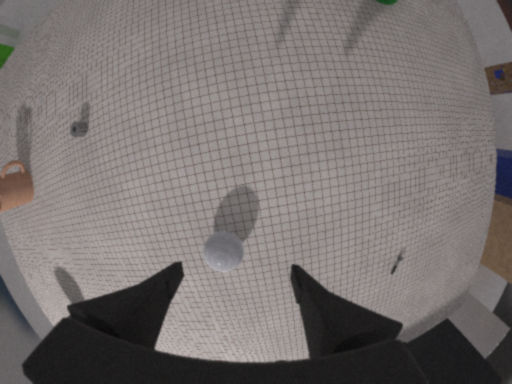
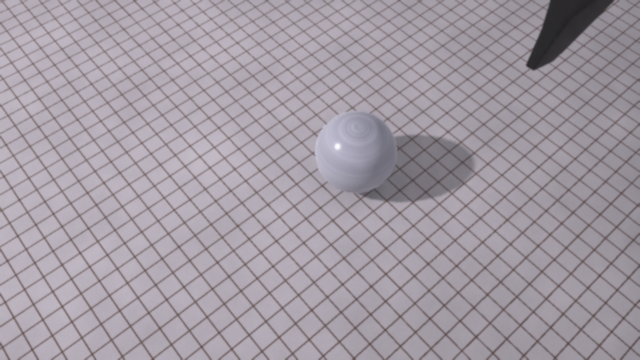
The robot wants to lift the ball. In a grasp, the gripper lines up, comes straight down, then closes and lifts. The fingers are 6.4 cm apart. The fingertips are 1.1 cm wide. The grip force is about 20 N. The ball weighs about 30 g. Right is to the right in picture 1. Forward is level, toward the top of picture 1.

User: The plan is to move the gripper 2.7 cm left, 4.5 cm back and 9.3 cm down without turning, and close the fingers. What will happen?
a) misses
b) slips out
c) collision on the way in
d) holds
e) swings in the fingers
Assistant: d

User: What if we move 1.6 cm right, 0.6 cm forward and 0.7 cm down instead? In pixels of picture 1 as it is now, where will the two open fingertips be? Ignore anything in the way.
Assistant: (210, 256) and (314, 255)

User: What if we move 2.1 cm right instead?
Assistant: (216, 270) and (324, 269)
